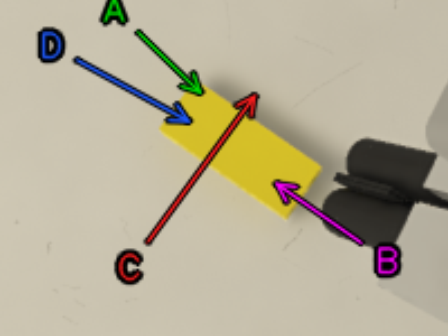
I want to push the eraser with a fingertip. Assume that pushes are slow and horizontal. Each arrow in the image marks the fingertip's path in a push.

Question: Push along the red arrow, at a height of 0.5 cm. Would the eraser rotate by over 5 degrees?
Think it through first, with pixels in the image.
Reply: The push goes from (147, 241) to (254, 96).
In the image, it goes mostly up.
The center of mass is at (240, 150).
The push's line passes left of the center of mass.
Pushing up, left of the center of mass, turns it clockwise.
Answer: Yes.
